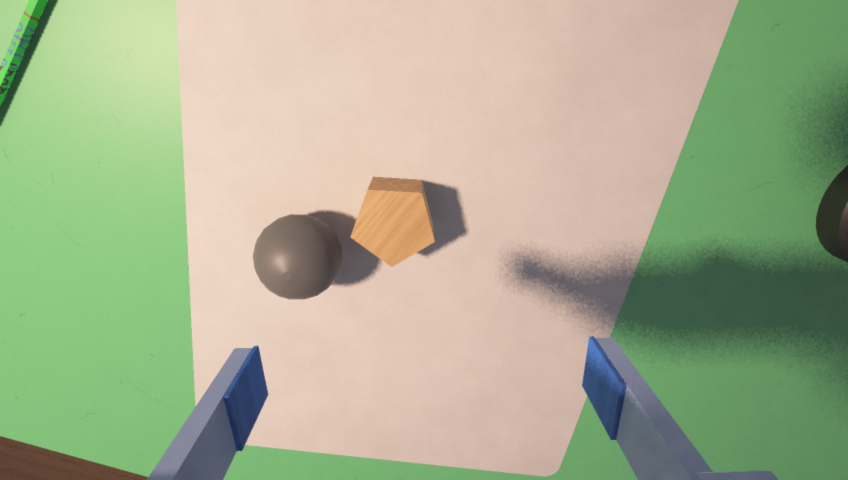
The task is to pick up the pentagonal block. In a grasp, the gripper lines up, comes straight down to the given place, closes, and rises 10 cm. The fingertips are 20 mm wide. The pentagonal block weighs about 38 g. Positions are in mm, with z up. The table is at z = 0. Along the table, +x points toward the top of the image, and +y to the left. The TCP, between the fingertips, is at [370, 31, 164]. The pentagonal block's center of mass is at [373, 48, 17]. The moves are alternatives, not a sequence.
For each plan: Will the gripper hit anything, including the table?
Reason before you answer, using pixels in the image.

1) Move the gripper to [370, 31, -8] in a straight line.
Path of the gripper's tip: [424, 365] to [420, 210]
Height above the table: 164 mm to -8 mm
After 121 mm, a finger hits the ball at [322, 254].
Answer: Yes

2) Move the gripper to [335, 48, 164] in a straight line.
Path of the gripper's tip: [424, 365] to [377, 446]
Height above the table: 164 mm to 164 mm
Nothing is in the way.
Answer: No

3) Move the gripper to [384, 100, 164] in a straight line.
Path of the gripper's tip: [424, 365] to [207, 332]
Height above the table: 164 mm to 164 mm
Nothing is in the way.
Answer: No

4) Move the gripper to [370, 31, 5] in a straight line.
Path of the gripper's tip: [424, 365] to [420, 215]
Height above the table: 164 mm to 5 mm
After 121 mm, a finger hits the ball at [321, 255].
Answer: Yes

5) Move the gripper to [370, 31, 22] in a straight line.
Path of the gripper's tip: [424, 365] to [421, 224]
Height above the table: 164 mm to 22 mm
After 121 mm, a finger hits the ball at [322, 254].
Answer: Yes
